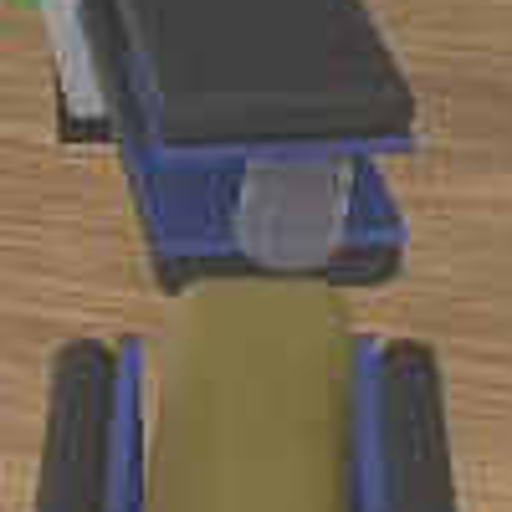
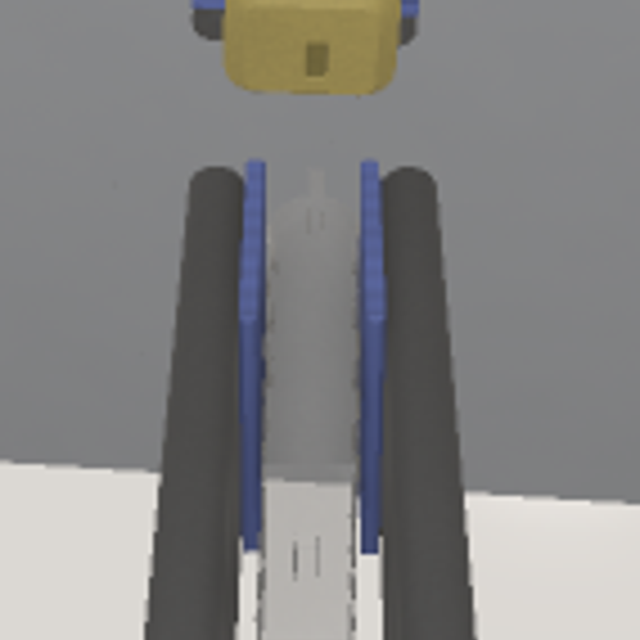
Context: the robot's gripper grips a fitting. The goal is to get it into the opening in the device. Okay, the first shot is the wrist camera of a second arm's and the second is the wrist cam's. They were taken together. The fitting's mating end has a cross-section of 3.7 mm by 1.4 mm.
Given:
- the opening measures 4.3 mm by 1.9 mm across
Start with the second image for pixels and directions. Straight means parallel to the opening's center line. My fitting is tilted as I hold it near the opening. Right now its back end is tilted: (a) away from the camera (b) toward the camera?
a
